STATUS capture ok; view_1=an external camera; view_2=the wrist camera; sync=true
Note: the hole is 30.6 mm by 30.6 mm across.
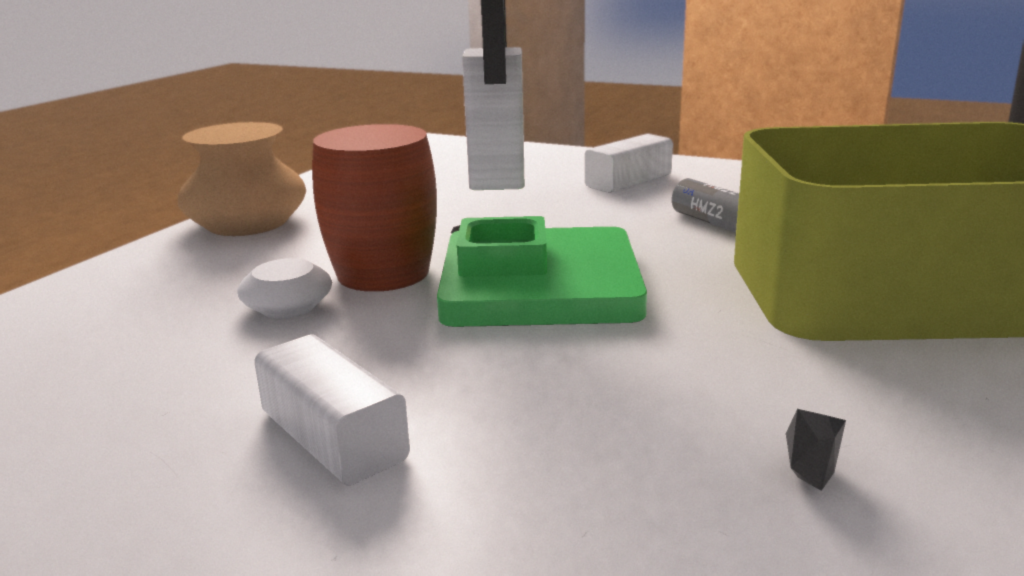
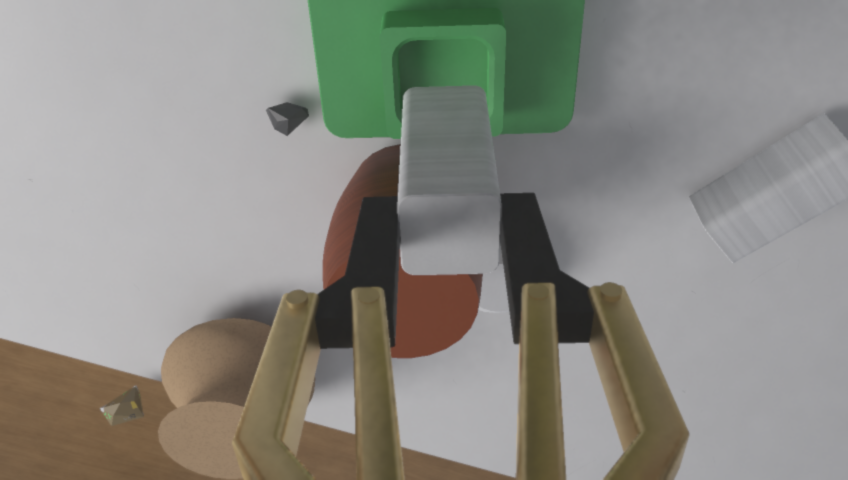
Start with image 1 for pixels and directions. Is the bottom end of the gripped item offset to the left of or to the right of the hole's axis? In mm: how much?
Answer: left, 1.5 mm
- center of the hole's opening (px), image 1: (502,230)
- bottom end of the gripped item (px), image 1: (497,182)
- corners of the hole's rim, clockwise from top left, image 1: (471,220), (534,219), (535,240), (468,242)
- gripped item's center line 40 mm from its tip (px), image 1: (494,94)
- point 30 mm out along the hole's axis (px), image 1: (500,168)
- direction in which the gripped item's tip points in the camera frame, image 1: [0.03, 0.92, 0.40]
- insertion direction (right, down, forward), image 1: [0.03, 0.92, 0.40]
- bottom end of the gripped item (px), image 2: (445,122)
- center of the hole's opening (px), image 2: (443,84)
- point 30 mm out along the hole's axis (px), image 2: (445,128)
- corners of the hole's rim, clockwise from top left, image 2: (395,42), (490,40), (488,123), (400,126)
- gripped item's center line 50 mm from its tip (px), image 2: (449,216)
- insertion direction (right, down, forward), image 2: [0.01, -0.61, 0.79]
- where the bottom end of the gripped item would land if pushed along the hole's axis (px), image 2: (444,88)
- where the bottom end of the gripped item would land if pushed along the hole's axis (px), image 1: (499,230)
